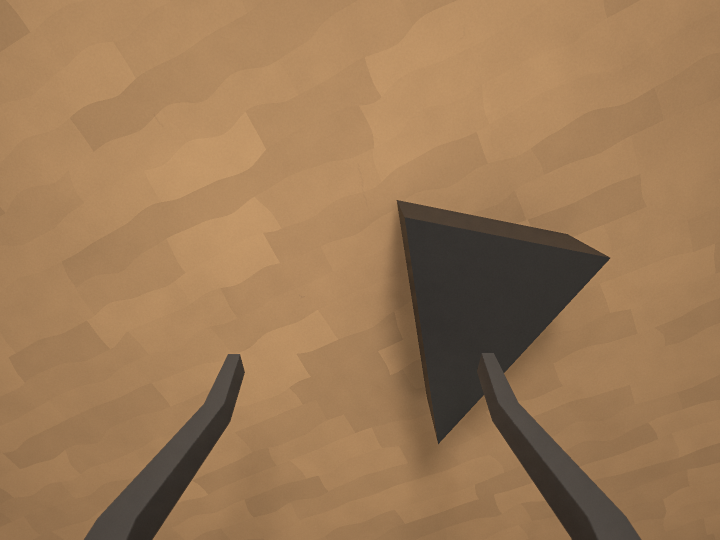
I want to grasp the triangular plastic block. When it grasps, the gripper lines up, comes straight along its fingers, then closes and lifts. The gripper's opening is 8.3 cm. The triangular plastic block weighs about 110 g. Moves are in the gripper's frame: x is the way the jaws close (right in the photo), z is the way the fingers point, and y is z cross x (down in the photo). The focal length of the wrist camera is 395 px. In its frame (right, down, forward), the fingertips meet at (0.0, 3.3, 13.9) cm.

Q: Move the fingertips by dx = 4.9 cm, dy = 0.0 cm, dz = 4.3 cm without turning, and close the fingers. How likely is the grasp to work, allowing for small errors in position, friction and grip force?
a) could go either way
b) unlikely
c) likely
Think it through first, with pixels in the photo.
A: Open fingertips: (378, 286) and (567, 285)
Their height above the table: 0.9 cm
Way in: clear.
The fingers overlap it by 2.5 cm from their tips.
Width at the pads: 5.8 cm
Once gripped, the pads press on it about 20° from head-on.
Weight: about 110 g
Center of mass: (471, 299)
The pads can hold that.
Answer: c
